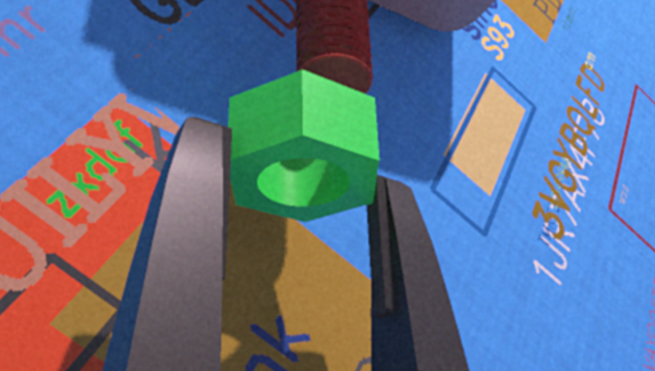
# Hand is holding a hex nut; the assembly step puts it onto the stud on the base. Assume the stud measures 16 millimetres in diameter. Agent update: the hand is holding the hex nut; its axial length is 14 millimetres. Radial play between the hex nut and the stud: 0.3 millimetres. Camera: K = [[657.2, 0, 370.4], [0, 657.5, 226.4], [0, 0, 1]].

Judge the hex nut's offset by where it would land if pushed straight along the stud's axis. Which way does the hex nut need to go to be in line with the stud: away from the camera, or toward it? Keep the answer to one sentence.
It needs to go away from the camera.
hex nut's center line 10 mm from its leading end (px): [304, 166]
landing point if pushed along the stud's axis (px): [303, 71]
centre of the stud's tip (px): [334, 83]
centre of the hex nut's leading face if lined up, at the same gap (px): [336, 132]
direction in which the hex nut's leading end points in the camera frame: [-0.06, -0.89, 0.46]
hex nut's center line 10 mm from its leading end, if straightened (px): [303, 166]
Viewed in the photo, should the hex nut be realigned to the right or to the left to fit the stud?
Right
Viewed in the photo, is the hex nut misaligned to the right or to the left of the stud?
Left
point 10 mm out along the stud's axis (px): [336, 123]
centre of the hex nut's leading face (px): [303, 121]
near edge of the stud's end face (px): [334, 58]
